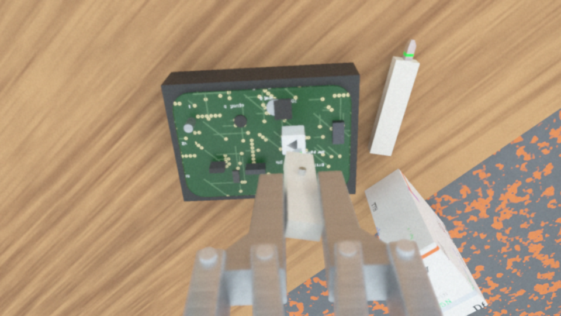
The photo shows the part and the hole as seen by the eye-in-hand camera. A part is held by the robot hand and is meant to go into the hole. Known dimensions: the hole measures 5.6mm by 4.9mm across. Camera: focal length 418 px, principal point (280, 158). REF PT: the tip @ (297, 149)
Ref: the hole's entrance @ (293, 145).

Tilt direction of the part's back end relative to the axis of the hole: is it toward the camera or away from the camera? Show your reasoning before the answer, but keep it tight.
Tip at (297, 149)
50 mm back along its center line: (302, 217)
If it were straight, that would be at (302, 222)
The difference has a component of 4.4 px toward the camera
At about 2.53 px/mm, that's 4.4 / 2.53 = 1.7 mm
Its back end leans asin(1.7 / 50) = 2° that way, so its tip points away from the camera
Answer: Toward

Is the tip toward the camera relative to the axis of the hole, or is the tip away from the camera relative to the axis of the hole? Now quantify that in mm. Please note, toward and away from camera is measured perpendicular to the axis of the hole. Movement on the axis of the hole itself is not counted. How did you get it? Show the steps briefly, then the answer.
Tip at (297, 149), hole at (293, 145)
Gap along the axis ≈ 4.3 mm
Pushed straight in, it lands at (297, 145)
Its miss has a component of 0.3 px away from the camera
Scale that way ≈ 2.06 px/mm
Offset = 0.3 / 2.06 = 0.1 mm
Answer: 0.1 mm away

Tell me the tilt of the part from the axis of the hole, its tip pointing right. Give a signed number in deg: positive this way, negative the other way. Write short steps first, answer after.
Tip at (297, 149)
50 mm back along its center line: (302, 217)
If it were straight, that would be at (302, 222)
The difference has a component of 0.8 px right
At about 3.13 px/mm, that's 0.8 / 3.13 = 0.3 mm
Its back end leans asin(0.3 / 50) = 0° that way
Answer: 0
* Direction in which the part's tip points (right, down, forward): [0.00, -0.45, 0.89]
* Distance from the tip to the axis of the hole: 1.5 mm
